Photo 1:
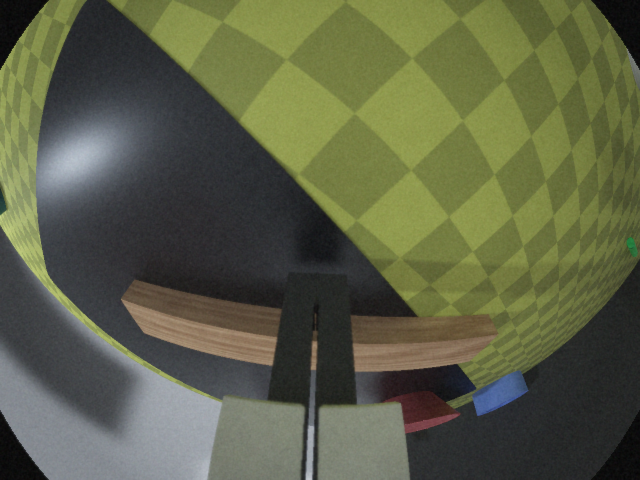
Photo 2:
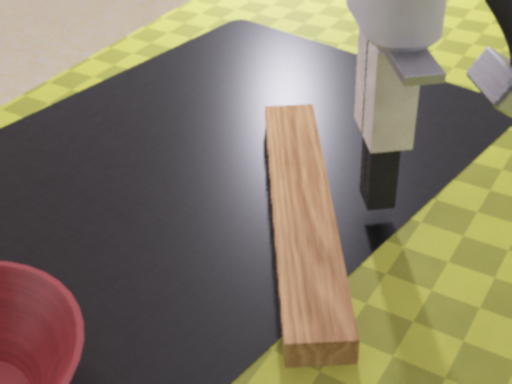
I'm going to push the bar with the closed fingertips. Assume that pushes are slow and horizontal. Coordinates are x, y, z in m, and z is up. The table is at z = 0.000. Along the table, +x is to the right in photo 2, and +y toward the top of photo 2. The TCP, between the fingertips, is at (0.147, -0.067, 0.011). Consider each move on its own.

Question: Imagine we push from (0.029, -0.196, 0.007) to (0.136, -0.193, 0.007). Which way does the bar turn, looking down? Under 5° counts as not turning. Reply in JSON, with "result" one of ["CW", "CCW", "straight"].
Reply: {"result": "CCW"}

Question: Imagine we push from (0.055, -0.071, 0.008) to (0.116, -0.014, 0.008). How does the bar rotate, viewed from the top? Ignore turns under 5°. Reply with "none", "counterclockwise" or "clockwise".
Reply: clockwise

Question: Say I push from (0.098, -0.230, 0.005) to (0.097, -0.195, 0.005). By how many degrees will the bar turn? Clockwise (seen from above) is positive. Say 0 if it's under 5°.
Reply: 0

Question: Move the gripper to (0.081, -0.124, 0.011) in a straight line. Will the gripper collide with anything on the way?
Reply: Yes.

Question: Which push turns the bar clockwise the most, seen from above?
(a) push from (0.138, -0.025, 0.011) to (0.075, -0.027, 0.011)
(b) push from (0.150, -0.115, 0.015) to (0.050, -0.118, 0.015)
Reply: (b)
